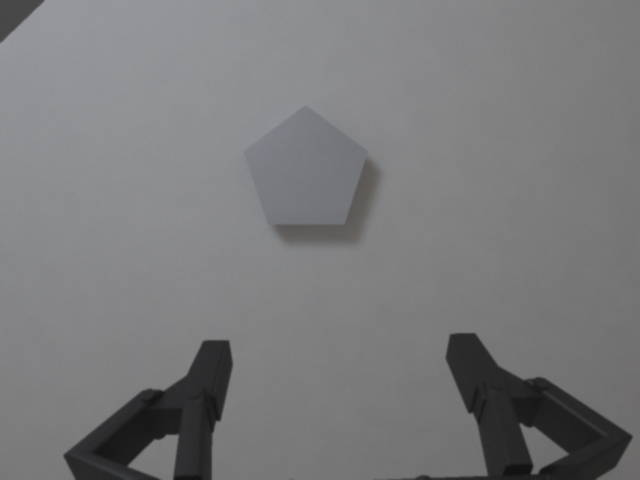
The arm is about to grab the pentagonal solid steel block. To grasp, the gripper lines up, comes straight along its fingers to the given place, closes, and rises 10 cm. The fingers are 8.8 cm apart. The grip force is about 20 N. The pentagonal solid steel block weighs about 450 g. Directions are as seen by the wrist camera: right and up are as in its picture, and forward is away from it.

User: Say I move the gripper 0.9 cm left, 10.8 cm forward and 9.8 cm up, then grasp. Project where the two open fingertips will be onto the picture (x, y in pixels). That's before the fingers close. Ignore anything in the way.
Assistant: (254, 162) and (383, 159)

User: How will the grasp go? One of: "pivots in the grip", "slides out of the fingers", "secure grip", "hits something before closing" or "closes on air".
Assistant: hits something before closing
